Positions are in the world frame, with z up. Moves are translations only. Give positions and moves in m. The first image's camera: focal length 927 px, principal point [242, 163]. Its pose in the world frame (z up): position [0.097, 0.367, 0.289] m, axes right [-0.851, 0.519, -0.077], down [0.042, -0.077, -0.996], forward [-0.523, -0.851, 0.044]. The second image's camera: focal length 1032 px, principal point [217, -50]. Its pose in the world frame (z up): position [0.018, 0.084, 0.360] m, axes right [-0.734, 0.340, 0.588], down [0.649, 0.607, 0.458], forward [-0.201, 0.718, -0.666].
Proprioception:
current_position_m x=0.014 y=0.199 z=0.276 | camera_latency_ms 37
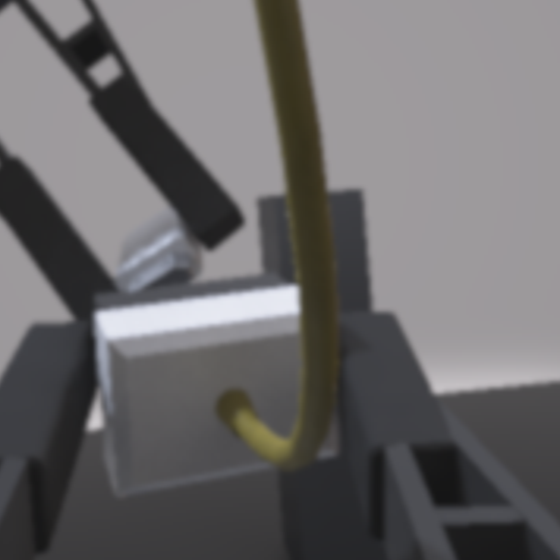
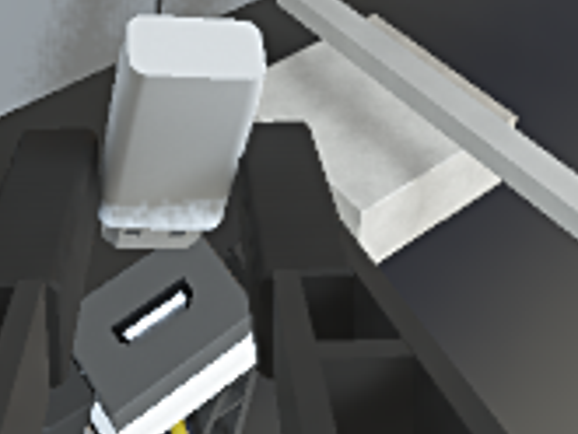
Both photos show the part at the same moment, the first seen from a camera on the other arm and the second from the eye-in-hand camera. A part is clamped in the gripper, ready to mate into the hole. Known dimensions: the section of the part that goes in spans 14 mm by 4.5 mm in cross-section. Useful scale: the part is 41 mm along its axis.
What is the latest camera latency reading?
37 ms

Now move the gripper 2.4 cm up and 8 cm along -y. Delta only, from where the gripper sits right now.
x=0.000 y=-0.080 z=0.024

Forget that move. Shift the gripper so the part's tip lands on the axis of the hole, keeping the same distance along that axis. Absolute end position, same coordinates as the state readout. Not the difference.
x=0.015 y=0.199 z=0.277
